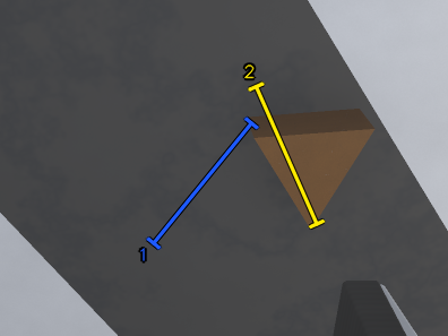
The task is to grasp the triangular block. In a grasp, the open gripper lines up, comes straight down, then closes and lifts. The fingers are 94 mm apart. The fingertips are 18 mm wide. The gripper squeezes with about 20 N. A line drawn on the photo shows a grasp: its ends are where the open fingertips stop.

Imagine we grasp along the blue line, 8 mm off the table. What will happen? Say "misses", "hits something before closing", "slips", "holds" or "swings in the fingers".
hits something before closing
